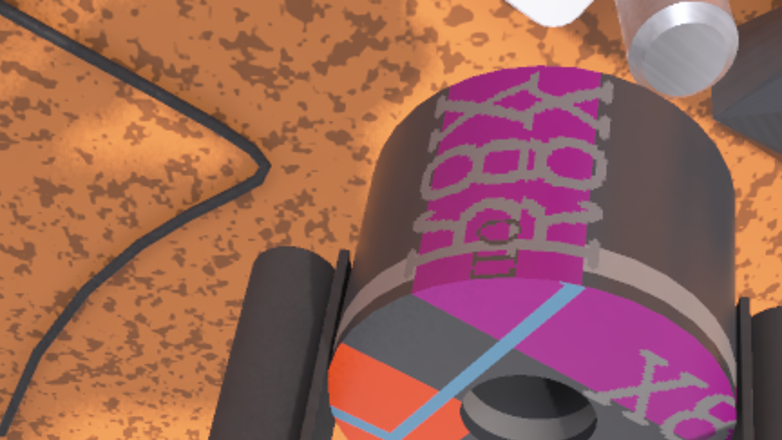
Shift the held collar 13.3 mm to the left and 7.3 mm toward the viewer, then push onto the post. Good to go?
No. That move goes the wrong way. Swing the held collar's tail end 10.5 degrees to the right, pivoting on its leading end. Move the held collar 13.3 mm to the right and 7.3 mm toward the viewer. Then slide it straight on.
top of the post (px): (685, 60)
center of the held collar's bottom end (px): (550, 216)
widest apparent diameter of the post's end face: 88 px
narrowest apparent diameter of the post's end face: 69 px
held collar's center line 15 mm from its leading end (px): (535, 353)
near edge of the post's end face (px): (680, 24)
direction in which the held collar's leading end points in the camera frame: [0.12, -0.86, 0.50]
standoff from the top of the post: 6.1 mm
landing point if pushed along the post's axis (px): (544, 168)
